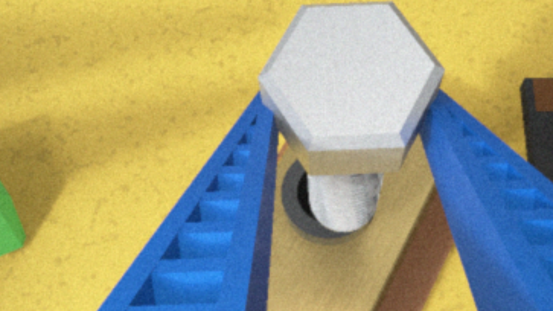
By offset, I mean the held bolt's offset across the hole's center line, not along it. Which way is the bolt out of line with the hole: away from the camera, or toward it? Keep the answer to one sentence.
It is out of line toward the camera.
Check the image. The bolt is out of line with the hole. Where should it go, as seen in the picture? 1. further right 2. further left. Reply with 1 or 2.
2
